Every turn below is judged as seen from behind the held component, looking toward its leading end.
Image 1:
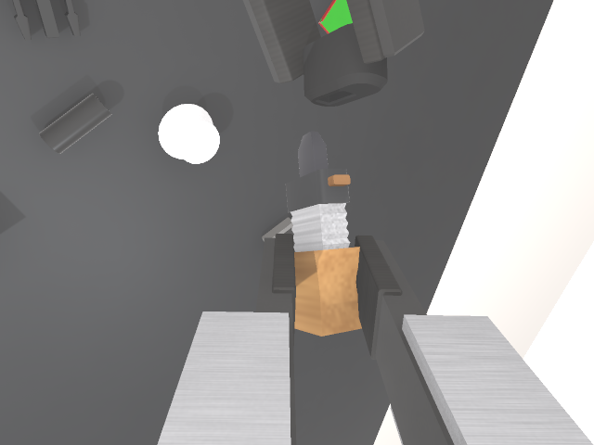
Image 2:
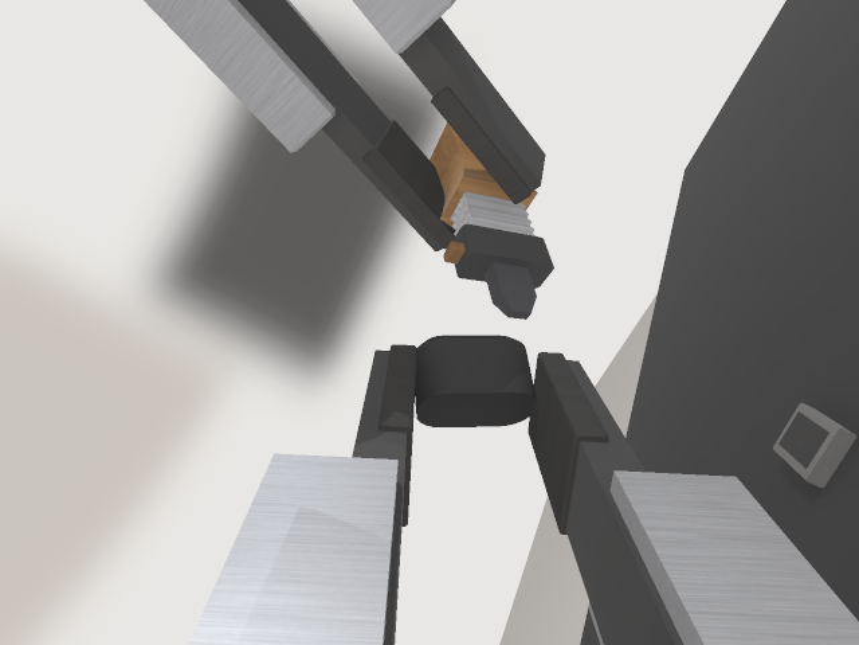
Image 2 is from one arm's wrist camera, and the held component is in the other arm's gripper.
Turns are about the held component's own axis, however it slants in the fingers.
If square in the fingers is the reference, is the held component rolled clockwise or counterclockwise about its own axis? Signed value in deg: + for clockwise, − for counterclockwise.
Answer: 25
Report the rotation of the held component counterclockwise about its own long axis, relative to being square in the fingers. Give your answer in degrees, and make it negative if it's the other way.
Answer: -25
